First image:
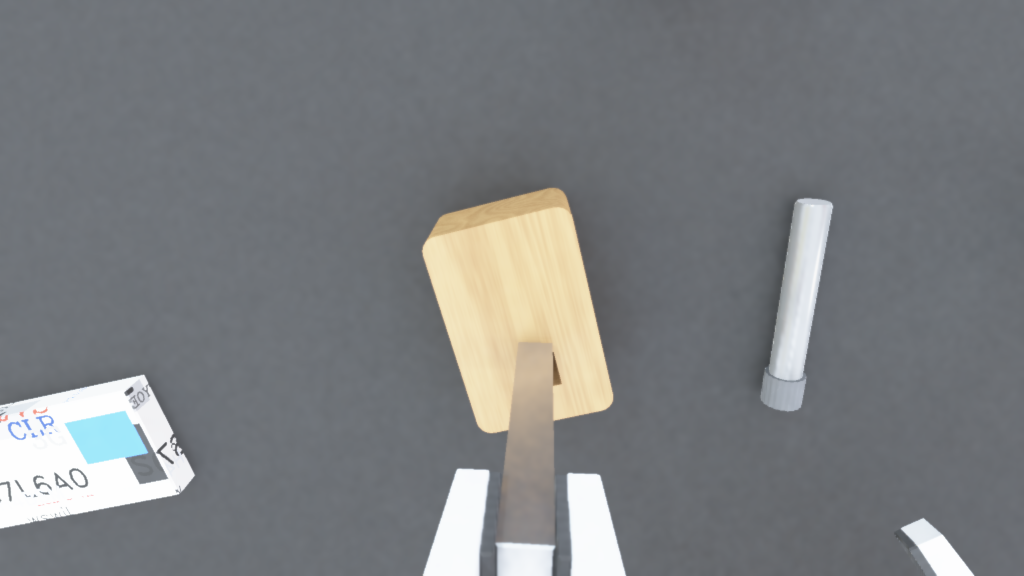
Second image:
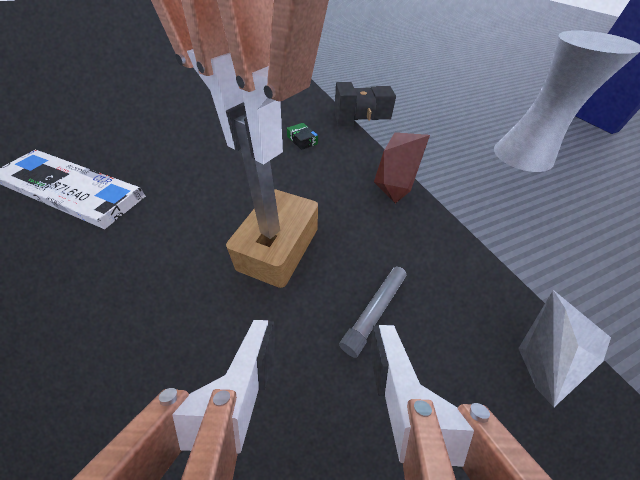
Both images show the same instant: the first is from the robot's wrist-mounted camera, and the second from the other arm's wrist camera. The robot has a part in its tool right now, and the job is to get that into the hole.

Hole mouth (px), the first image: (539, 372)
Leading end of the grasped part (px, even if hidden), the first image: (535, 357)
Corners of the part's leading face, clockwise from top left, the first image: (519, 342), (551, 343), (549, 371), (519, 370)
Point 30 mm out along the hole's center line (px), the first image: (541, 429)
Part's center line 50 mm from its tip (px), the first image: (529, 459)
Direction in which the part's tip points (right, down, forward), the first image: [0.06, -0.33, 0.94]
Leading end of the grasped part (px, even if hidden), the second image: (270, 232)
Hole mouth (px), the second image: (266, 238)
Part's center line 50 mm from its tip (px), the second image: (258, 171)
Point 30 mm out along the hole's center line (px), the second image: (260, 207)
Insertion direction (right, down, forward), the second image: [-0.01, 0.64, 0.77]
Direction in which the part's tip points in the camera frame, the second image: [0.01, 0.67, 0.75]
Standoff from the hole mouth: 1.1 mm
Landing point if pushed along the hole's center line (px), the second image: (270, 233)
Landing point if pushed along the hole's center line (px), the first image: (534, 355)

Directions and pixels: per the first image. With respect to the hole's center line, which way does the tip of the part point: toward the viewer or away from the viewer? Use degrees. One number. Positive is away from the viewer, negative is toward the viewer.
0.9

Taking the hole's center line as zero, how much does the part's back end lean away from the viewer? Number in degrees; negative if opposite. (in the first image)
-0.9

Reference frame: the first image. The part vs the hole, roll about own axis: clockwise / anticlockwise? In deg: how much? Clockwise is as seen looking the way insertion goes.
Clockwise, 15.3 deg

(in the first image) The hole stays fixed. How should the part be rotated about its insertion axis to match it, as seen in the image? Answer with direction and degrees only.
counterclockwise 15.3 degrees

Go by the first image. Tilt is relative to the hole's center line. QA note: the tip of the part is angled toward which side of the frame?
Right

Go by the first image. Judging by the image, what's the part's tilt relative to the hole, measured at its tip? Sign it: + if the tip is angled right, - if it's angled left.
1.9°

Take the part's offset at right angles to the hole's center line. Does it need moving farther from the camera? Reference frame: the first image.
Yes.

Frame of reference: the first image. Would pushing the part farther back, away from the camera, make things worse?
No

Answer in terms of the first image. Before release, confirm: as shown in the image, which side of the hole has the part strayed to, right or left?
Left
